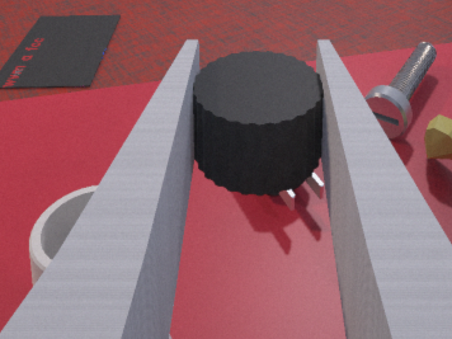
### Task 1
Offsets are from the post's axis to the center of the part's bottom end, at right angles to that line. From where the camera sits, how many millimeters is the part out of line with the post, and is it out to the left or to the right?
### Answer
27.6 mm, to the right
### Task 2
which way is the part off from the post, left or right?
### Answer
right
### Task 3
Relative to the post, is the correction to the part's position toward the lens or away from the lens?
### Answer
Toward the lens
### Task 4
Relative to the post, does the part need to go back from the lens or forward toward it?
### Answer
Forward toward the lens, 11.3 mm.
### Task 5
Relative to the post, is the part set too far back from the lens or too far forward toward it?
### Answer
Too far back from the lens, 11.3 mm.
